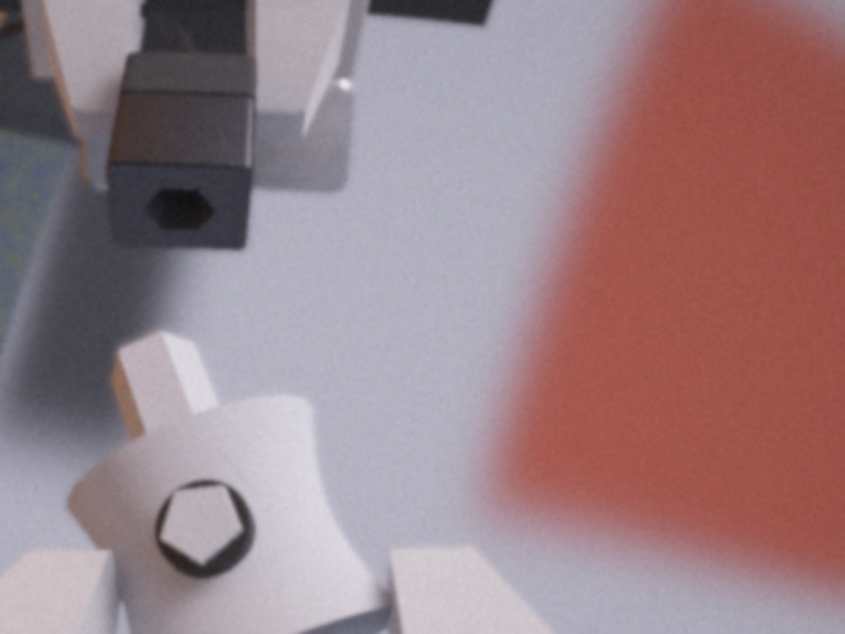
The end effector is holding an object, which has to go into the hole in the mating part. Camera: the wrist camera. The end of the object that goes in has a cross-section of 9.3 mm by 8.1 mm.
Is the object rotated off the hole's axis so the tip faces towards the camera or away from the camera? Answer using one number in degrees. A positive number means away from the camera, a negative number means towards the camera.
6
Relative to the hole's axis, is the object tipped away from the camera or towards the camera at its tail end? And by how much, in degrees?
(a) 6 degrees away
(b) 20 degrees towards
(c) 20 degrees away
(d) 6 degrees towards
d
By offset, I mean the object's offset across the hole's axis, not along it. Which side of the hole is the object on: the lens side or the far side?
the lens side
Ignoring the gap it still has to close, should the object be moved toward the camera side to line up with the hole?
No
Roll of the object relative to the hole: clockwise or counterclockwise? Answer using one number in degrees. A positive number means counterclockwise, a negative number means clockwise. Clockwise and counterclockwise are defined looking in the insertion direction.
15
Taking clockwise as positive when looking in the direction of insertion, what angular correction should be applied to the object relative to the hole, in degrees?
15°
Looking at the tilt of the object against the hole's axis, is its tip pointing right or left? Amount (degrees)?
Left, 21 degrees
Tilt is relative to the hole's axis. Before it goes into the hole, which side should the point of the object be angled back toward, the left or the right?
It should be angled back toward the right.
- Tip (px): (151, 359)
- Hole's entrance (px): (179, 210)
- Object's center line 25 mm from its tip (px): (233, 577)
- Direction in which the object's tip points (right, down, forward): [-0.36, -0.84, 0.40]
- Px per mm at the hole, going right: 7.5
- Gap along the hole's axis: 31.4 mm
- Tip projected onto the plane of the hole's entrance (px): (173, 142)
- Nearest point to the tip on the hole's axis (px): (161, 417)
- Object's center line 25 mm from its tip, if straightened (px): (133, 597)
